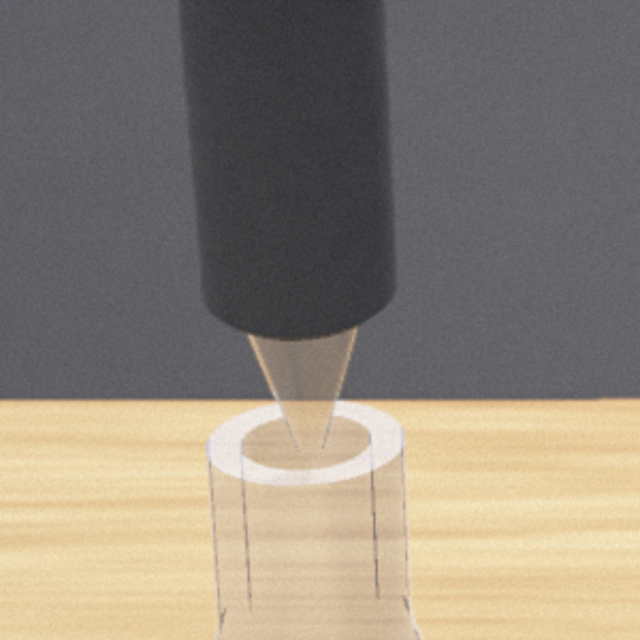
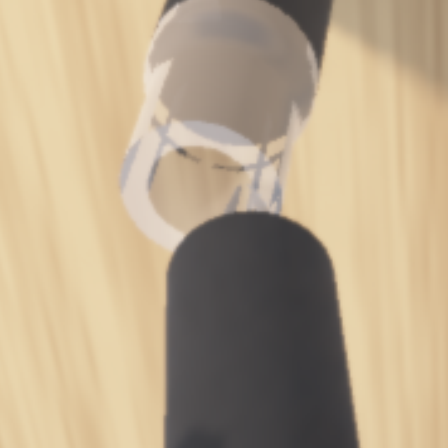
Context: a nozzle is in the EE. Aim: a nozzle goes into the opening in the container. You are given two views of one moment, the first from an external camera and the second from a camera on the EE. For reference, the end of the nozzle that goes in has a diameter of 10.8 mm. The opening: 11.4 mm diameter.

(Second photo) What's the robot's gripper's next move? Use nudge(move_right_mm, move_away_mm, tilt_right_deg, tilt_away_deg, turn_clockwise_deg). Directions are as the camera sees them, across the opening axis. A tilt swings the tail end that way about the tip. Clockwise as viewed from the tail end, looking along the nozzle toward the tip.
nudge(-4.4, 2.6, -8, 4, 0)
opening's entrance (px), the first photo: (305, 441)
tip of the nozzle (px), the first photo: (310, 449)
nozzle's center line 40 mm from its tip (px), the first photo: (284, 35)
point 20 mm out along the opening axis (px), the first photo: (294, 229)
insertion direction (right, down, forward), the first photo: [-0.03, 0.93, 0.36]
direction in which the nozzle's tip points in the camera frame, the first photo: [-0.05, 0.86, 0.50]
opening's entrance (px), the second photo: (201, 192)
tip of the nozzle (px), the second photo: (245, 192)
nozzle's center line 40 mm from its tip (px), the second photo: (262, 440)
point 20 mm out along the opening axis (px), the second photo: (171, 305)
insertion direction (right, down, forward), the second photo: [0.00, -0.67, 0.74]
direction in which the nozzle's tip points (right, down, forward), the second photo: [-0.16, -0.65, 0.74]
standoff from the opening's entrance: 1.7 mm
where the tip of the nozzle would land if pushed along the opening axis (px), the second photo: (247, 184)
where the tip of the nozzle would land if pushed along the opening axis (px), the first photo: (311, 466)
